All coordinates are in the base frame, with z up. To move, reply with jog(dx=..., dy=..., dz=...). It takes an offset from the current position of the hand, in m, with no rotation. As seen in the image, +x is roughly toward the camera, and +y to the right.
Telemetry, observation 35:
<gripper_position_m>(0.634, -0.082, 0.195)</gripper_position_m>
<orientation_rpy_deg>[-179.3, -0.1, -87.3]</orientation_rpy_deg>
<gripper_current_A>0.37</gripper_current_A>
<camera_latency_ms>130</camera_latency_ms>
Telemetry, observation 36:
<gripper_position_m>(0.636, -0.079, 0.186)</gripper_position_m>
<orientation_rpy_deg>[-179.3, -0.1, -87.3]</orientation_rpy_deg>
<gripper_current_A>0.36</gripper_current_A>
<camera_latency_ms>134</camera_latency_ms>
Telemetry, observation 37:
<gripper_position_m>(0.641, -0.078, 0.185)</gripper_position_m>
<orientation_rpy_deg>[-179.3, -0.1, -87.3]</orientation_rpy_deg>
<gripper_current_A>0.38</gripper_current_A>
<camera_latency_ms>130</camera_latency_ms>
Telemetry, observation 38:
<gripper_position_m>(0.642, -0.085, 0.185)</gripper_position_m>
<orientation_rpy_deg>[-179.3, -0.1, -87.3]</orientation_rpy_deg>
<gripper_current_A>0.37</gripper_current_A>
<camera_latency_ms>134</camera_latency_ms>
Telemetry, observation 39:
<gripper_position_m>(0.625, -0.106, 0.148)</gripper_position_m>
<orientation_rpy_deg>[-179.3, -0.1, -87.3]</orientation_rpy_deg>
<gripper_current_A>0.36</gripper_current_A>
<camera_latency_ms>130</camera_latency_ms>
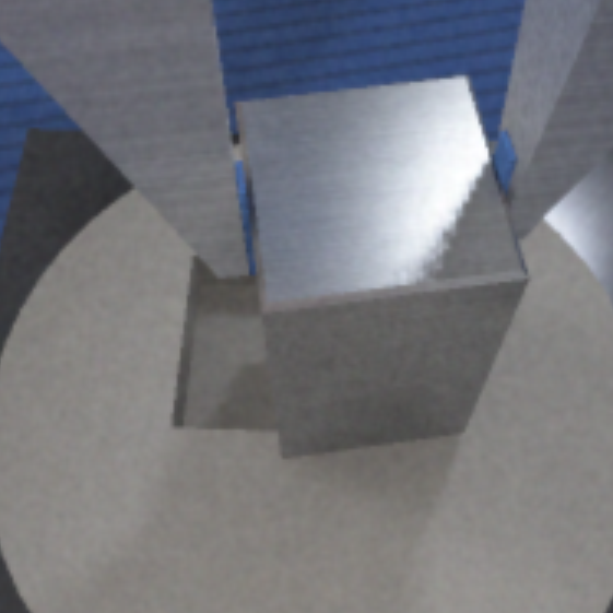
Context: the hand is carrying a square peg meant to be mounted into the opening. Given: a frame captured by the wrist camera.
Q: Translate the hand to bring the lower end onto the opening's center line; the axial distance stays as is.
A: jog(dx=-0.008, dy=-0.017, dz=0.000)

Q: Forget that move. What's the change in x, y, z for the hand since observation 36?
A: (-0.011, -0.027, -0.038)

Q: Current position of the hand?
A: (0.625, -0.106, 0.148)

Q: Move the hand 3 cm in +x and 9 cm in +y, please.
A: jog(dx=0.030, dy=0.090, dz=0.000)
